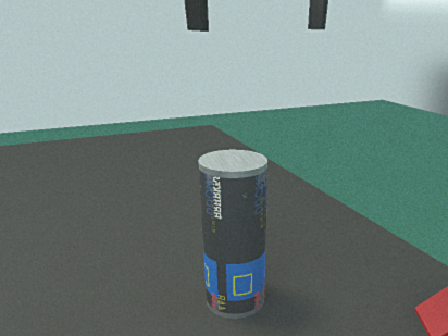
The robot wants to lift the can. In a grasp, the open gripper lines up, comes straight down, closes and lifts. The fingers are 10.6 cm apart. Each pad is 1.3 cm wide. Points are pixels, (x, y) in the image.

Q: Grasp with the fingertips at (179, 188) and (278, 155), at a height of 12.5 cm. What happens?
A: It's held firmly, and lifts cleanly.
